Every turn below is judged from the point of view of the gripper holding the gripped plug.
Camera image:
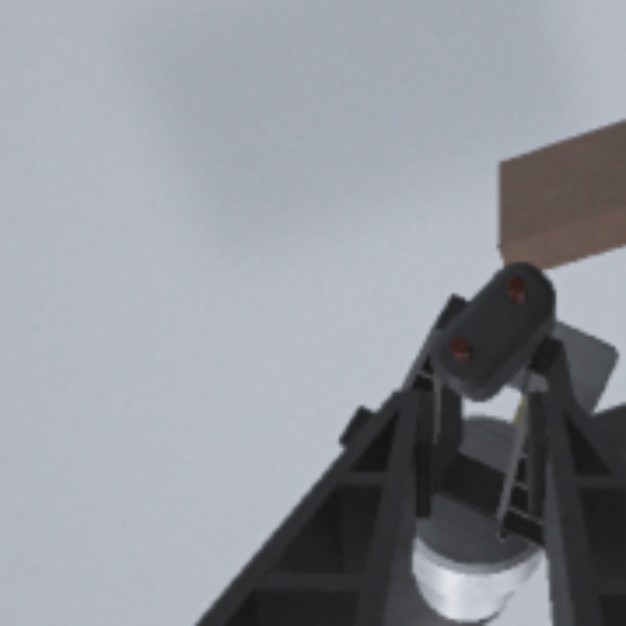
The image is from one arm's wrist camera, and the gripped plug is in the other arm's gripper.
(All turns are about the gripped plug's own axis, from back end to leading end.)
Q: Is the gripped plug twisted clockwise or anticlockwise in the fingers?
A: anticlockwise
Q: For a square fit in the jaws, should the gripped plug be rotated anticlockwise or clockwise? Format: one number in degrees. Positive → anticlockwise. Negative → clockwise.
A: -18
